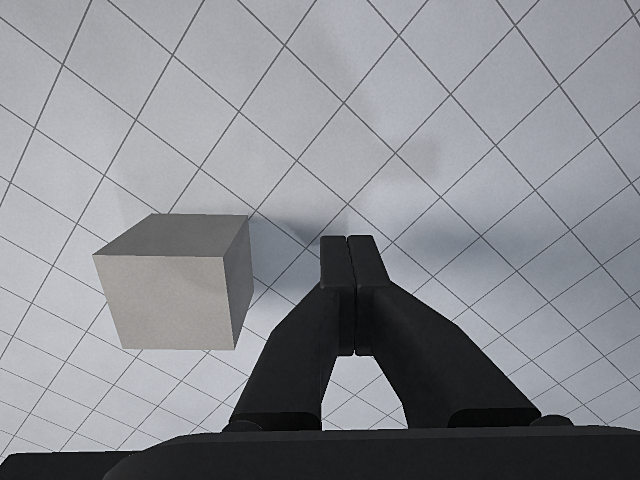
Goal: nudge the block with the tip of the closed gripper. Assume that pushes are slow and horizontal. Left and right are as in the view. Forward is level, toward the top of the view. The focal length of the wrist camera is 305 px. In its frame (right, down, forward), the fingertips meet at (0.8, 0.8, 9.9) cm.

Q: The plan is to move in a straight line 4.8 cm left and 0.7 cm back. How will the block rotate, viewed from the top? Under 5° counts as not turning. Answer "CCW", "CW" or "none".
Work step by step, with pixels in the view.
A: The push goes from (346, 266) to (202, 285).
In the view, it goes mostly left.
The center of mass is at (190, 276). Projected to the push's height, it's at (182, 287).
The push's line passes through the center of mass.
Pushing left, through the center of mass, slides it with almost no turn.
Answer: none

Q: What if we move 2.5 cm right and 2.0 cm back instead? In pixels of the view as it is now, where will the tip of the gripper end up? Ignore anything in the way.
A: (416, 316)

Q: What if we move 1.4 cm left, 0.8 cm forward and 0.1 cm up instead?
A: (301, 247)
